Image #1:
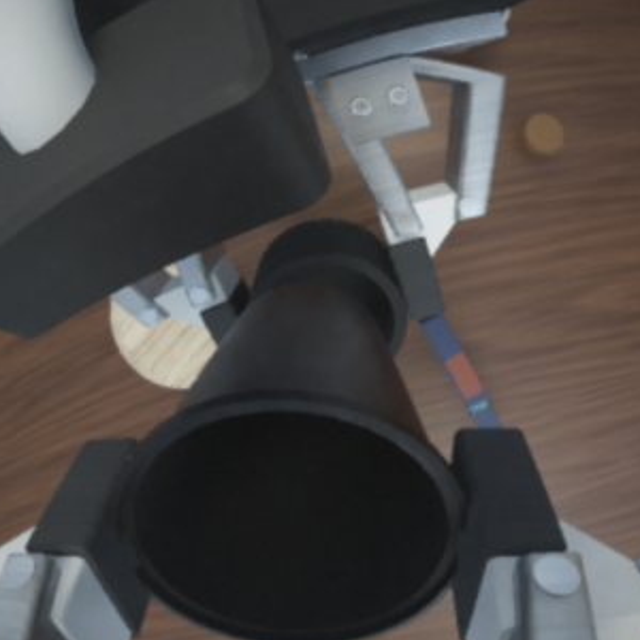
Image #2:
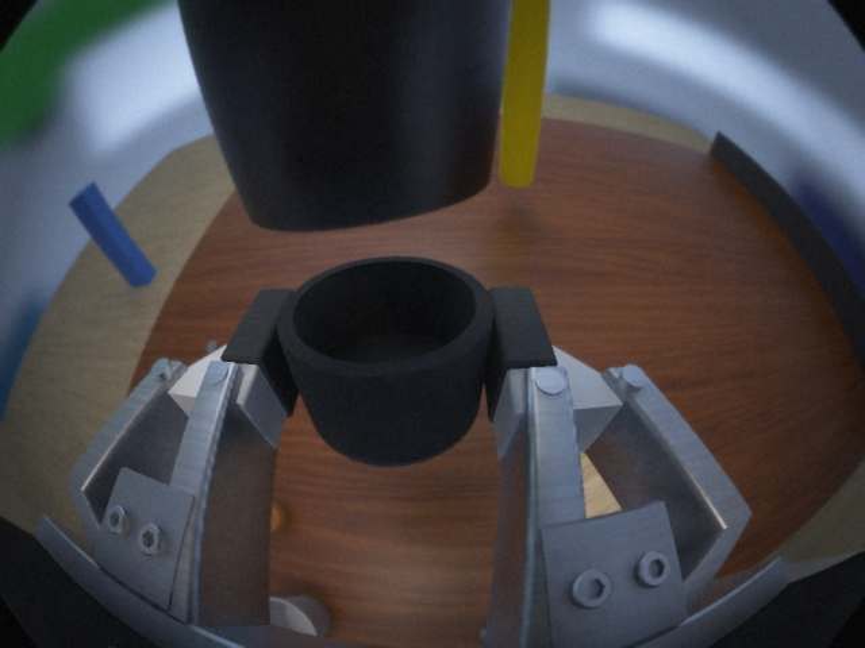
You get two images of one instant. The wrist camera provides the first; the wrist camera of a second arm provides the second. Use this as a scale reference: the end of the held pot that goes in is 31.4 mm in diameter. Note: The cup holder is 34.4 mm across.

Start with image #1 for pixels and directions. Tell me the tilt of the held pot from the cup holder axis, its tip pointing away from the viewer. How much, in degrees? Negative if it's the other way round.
8

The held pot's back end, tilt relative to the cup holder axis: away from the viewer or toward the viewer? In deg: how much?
Toward, 8°

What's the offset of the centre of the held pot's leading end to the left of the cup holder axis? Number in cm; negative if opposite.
0.4

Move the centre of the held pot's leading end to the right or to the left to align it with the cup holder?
Right

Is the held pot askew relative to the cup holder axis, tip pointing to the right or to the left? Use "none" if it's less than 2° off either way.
none

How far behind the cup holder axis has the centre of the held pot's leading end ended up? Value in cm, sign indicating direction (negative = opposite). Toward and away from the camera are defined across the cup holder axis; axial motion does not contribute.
-0.8
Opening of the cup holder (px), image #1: [326, 326]
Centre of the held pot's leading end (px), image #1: [306, 355]
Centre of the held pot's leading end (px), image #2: [366, 177]
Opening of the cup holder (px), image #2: [383, 299]
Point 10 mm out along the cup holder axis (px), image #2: [378, 249]
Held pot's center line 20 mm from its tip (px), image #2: [349, 25]
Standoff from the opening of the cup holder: 2.4 cm
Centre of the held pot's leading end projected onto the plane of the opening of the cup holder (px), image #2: [380, 327]
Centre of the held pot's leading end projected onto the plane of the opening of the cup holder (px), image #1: [310, 299]
